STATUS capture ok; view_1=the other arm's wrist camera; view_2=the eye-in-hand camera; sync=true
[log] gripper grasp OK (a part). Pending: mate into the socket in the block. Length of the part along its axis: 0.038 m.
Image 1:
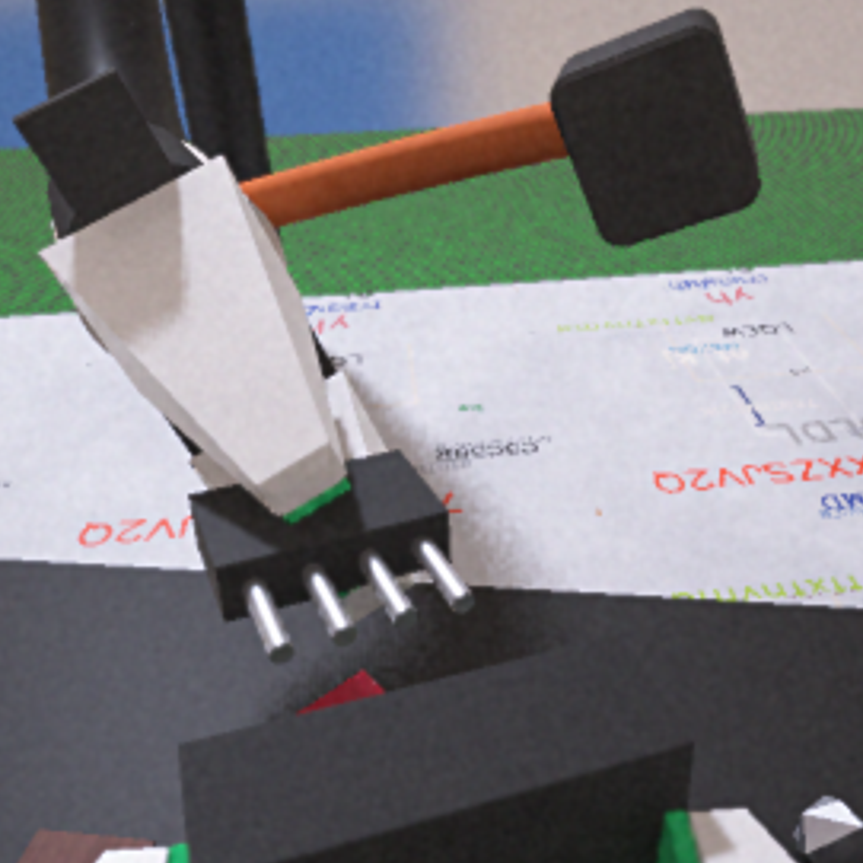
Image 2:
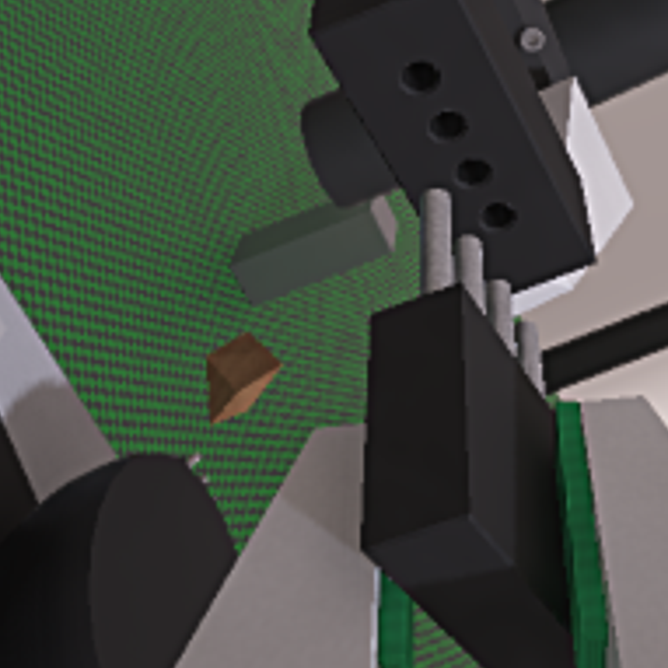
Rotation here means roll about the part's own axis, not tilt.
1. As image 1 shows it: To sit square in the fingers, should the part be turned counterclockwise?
yes
